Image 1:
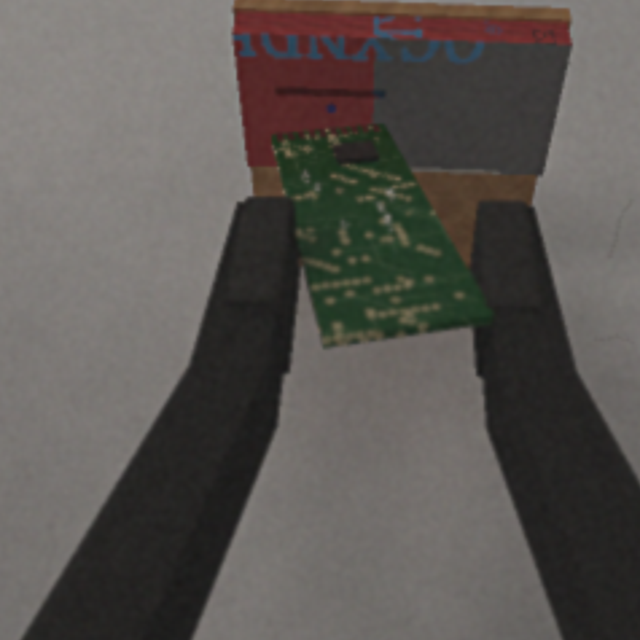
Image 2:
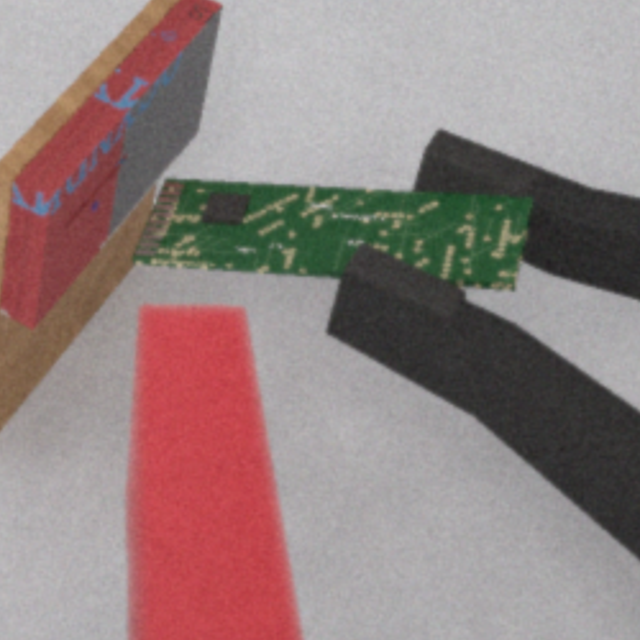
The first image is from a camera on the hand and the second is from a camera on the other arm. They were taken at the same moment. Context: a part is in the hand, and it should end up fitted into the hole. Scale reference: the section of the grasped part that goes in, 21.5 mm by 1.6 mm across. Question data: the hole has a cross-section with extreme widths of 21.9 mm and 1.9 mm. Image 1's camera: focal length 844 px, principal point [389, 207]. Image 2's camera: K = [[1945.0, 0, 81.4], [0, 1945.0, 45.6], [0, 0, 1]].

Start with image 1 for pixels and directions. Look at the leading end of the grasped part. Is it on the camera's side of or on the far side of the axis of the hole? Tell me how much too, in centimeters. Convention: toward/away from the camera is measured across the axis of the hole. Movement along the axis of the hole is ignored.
0.09 cm to the far side
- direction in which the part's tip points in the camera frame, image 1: [-0.22, -0.45, 0.87]
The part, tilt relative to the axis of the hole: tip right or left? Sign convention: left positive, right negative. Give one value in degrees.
11
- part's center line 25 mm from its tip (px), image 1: [351, 189]
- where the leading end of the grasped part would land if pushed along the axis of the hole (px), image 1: [331, 96]
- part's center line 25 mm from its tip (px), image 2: [286, 228]
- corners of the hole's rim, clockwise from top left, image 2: [127, 152], [125, 160], [64, 230], [65, 222]
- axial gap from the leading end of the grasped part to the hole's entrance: 1.10 cm
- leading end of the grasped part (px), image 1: [328, 132]
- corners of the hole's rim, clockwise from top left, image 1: [275, 86], [386, 90], [386, 98], [275, 94]
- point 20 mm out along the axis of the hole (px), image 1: [324, 160]
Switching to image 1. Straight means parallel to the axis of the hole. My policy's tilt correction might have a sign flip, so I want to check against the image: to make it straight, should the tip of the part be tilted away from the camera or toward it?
The tip should be tilted toward the camera.
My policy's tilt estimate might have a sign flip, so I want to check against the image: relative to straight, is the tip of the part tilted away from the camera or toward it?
The tip is tilted away from the camera.
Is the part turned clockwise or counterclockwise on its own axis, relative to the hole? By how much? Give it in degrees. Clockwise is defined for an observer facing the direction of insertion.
1 deg counterclockwise
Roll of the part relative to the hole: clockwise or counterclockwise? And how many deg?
1 deg counterclockwise
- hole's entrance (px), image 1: [331, 92]
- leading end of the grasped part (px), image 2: [149, 220]
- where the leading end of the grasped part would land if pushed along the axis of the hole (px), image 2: [96, 194]
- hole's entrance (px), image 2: [96, 190]
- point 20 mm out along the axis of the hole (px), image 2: [194, 238]
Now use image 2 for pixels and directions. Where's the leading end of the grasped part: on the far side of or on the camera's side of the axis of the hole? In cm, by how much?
0.07 cm to the far side
